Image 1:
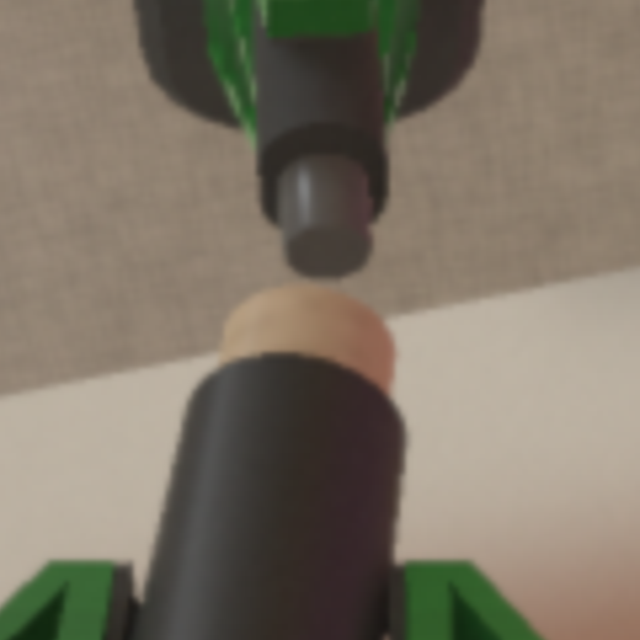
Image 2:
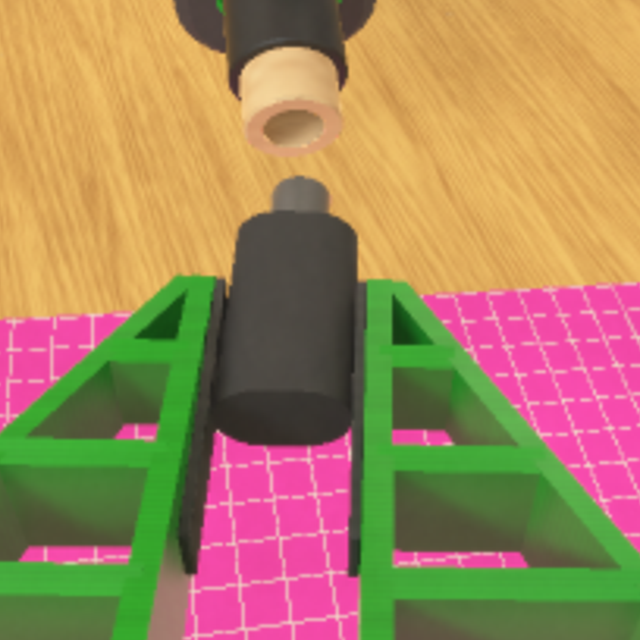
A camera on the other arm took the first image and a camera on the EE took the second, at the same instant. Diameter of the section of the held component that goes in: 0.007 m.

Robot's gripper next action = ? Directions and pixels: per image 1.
Tilt the held component's rear end 10 degrees right and 7 degrees away from the camera, pivoting on its tip. Then push it straight in.
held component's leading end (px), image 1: (327, 253)
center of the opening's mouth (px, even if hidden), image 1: (310, 345)
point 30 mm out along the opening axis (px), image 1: (354, 94)
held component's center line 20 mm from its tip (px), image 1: (317, 68)
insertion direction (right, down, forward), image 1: [-0.10, 0.68, -0.73]
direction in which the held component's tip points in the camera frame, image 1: [0.06, 0.78, -0.63]
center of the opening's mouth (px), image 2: (294, 129)
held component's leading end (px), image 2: (301, 195)
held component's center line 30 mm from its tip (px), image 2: (282, 415)
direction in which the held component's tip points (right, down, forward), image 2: [-0.01, -0.68, 0.73]
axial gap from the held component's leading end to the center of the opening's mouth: 10.0 mm
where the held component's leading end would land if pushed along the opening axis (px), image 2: (294, 129)
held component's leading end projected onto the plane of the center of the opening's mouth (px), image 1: (311, 345)
